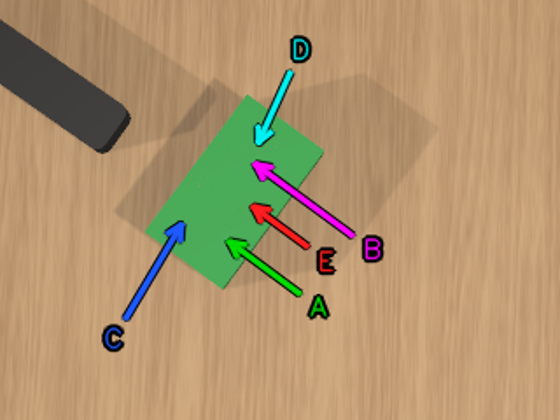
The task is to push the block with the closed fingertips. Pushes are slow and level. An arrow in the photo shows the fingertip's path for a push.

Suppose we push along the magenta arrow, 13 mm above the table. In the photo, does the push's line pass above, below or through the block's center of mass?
Above it

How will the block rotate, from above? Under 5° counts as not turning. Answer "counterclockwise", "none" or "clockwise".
counterclockwise
